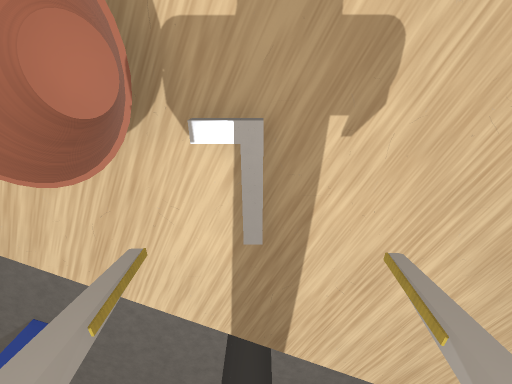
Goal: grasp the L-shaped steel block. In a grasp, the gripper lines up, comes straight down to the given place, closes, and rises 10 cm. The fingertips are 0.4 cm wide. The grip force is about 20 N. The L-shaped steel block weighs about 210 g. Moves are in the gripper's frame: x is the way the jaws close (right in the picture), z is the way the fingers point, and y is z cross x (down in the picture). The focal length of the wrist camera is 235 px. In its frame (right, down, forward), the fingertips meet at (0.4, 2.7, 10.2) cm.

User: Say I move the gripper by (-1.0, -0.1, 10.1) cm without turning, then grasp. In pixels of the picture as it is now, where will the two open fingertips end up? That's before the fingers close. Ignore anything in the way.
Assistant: (188, 169) and (314, 171)

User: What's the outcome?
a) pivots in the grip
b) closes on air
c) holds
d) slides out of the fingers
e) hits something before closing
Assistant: c

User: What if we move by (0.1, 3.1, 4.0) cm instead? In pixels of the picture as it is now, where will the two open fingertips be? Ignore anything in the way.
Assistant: (185, 248) and (344, 251)

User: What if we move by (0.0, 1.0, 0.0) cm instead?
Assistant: (151, 269) and (378, 273)

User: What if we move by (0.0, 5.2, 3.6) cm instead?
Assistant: (185, 278) and (340, 281)

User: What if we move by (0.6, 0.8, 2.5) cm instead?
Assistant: (180, 234) and (370, 237)

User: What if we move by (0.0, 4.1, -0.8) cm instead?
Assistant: (156, 329) and (371, 335)

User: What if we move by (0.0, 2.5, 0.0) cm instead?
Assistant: (157, 292) and (371, 297)
